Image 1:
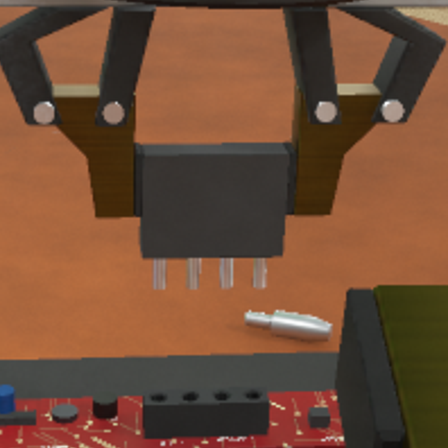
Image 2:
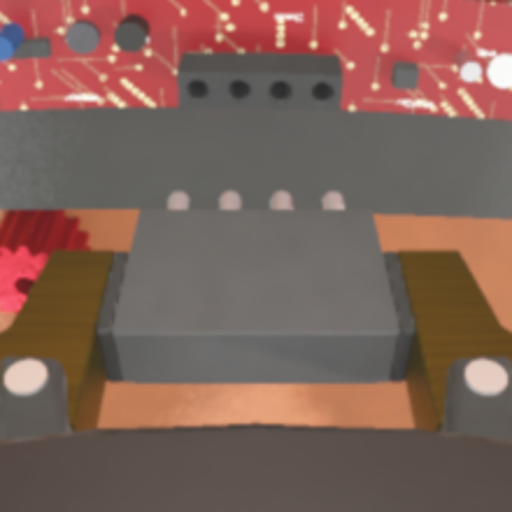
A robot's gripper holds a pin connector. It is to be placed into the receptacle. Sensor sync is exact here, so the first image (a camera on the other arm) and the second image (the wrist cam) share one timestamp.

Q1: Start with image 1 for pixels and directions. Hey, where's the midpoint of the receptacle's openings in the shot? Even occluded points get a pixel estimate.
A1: x=205, y=395
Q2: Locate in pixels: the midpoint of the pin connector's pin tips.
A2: x=209, y=286
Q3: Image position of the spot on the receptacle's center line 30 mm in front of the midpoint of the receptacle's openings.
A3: x=208, y=289
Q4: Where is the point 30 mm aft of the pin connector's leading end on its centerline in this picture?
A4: x=213, y=165
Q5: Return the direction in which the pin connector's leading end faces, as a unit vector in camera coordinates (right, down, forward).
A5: [-0.01, 0.90, 0.43]
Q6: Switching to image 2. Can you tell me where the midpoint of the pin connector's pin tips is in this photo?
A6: x=255, y=199
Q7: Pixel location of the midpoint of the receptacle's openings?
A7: x=259, y=91
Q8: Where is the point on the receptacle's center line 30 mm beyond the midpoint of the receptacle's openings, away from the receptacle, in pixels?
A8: x=257, y=177
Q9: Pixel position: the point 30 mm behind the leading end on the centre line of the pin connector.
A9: x=255, y=336
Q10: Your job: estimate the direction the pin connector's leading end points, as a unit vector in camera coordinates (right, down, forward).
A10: [0.00, -0.64, 0.77]
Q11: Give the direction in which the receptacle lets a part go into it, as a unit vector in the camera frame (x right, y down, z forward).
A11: [0.02, -0.67, 0.74]
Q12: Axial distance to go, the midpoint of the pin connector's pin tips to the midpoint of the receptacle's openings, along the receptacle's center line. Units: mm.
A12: 32.0 mm
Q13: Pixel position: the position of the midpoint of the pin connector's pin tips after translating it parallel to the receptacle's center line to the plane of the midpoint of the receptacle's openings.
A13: x=258, y=104
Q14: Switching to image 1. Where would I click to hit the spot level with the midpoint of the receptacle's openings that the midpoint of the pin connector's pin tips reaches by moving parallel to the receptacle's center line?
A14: x=206, y=401
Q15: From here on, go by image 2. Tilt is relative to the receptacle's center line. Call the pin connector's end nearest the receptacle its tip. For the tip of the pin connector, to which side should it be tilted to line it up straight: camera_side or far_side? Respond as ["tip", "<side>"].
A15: ["tip", "camera_side"]
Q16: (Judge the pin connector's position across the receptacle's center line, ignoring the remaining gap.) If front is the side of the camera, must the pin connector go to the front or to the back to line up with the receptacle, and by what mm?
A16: To the front, 2.8 mm.
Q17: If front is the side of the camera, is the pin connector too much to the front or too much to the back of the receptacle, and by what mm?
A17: Too much to the back, 2.8 mm.
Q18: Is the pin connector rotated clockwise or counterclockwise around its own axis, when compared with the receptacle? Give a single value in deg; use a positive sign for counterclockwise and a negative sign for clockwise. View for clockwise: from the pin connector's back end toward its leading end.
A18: 1
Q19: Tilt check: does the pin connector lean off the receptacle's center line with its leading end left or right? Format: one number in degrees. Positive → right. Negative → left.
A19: -1
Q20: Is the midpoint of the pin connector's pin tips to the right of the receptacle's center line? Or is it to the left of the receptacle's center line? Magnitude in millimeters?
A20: Left, 0.2 mm
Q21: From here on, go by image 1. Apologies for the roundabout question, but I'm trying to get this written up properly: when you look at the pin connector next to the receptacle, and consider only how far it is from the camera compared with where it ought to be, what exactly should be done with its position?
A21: Move it farther from the camera
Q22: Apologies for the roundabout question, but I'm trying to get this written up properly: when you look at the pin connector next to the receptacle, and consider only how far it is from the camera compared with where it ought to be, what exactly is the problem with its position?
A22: It's too close to the camera
